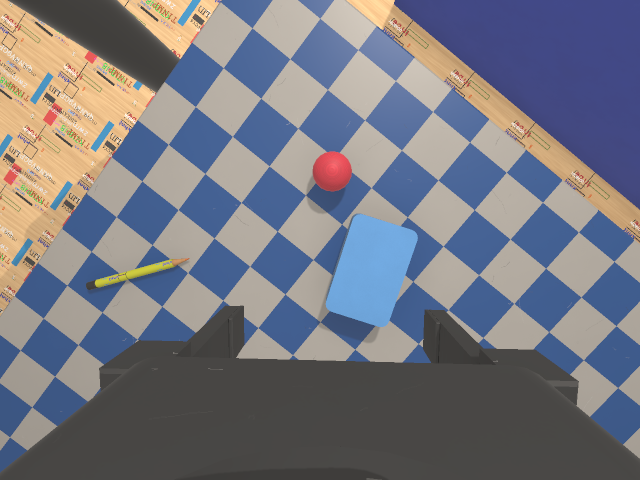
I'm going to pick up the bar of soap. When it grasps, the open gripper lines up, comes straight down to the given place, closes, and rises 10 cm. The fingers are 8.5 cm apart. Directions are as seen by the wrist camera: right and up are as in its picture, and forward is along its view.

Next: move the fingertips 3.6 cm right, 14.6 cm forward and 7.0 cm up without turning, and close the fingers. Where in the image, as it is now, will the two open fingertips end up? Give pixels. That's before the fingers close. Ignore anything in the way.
(319, 207) and (415, 208)

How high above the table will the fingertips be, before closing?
0.6 cm

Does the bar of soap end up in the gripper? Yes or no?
No

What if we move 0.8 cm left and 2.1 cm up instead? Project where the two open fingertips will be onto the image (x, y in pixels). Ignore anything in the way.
(227, 281) and (406, 284)

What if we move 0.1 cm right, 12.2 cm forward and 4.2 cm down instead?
(276, 339) and (380, 342)

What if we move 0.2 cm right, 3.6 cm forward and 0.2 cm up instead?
(260, 306) and (408, 309)

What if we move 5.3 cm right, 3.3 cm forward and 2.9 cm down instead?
(348, 362) and (499, 366)

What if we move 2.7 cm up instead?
(243, 269) and (422, 272)

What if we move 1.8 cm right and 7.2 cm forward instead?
(293, 299) and (418, 301)

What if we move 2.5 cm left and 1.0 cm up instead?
(192, 304) and (369, 308)

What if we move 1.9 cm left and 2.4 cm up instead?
(204, 276) and (383, 279)
